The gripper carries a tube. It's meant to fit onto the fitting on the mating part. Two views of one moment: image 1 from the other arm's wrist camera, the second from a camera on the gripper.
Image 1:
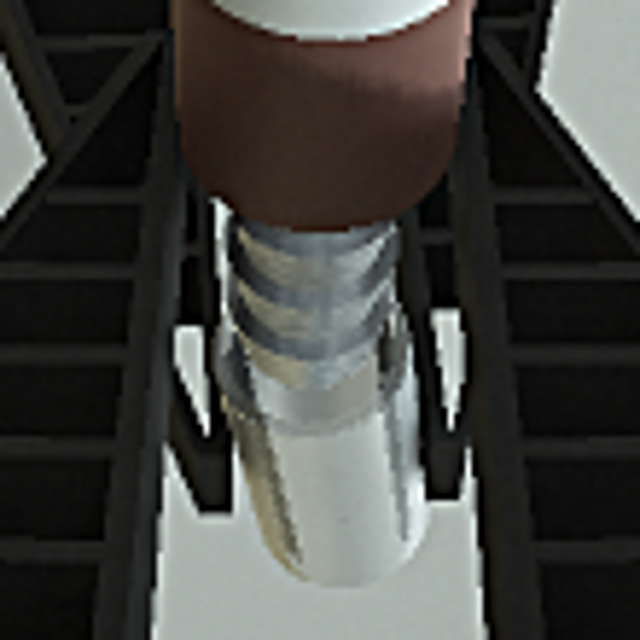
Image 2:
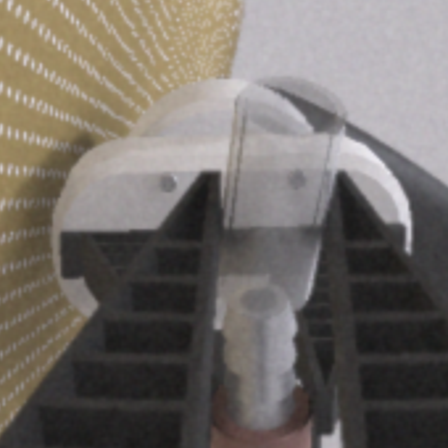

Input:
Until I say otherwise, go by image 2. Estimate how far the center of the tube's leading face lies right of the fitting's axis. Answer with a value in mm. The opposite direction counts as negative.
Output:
+0.6
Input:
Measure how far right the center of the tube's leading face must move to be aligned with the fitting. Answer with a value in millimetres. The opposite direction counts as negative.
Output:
-0.6
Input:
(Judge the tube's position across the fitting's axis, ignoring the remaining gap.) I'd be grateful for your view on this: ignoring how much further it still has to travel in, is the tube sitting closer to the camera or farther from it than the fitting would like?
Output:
closer
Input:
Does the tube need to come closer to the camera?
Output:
No.
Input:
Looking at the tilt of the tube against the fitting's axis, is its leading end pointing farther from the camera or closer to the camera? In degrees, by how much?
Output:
7° farther
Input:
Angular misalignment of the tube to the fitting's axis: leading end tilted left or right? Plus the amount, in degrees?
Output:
7° left
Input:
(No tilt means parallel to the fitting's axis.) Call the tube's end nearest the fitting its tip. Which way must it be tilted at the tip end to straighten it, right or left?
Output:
right
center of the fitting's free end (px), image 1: (306,333)
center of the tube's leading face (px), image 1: (310,347)
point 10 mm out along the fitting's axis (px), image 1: (303,400)
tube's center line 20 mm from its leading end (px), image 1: (329,443)
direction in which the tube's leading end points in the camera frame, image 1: [-0.08, -0.62, -0.78]
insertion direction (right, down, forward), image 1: [0.03, -0.72, -0.69]
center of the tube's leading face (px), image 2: (262,283)
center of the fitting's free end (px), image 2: (258,300)
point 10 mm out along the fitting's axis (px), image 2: (258,253)
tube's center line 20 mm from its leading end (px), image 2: (277,193)
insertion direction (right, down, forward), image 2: [0.00, 0.88, 0.47]
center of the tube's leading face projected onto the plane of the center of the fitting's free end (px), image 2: (262,308)
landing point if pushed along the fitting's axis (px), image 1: (312,309)
